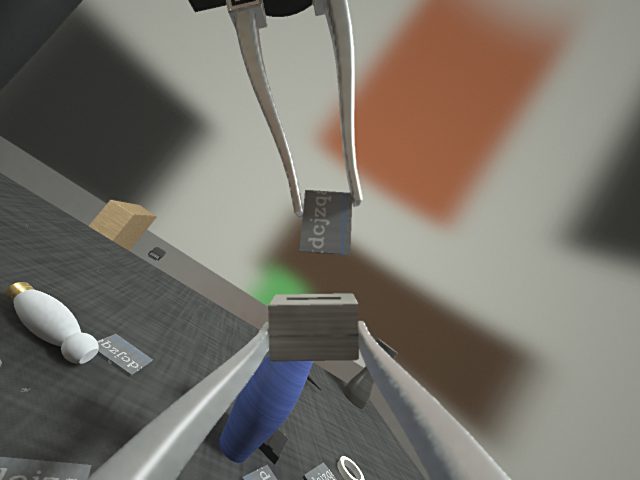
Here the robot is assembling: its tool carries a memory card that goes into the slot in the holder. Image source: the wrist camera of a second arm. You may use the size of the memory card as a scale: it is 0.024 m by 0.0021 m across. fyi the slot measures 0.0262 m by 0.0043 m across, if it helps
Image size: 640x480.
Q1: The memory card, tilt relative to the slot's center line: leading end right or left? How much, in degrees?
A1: 5° left
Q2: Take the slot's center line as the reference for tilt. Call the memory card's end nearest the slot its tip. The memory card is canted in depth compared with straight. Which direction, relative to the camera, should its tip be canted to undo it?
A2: Away from the camera
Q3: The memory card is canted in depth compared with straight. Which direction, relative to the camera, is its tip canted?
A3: Toward the camera
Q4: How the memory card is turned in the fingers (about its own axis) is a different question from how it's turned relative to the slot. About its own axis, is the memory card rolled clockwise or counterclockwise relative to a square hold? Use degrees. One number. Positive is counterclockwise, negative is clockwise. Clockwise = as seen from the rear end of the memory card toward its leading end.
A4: 5
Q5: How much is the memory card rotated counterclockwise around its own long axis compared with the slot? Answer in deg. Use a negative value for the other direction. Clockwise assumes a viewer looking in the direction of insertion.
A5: 0
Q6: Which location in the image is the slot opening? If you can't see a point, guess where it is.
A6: (313, 298)
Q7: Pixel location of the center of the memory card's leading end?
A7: (324, 253)
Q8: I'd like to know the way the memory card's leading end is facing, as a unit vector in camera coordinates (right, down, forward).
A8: [-0.07, 0.96, -0.28]
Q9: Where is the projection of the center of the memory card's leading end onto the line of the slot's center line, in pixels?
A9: (312, 253)
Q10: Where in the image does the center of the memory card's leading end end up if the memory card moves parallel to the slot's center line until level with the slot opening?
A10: (325, 298)
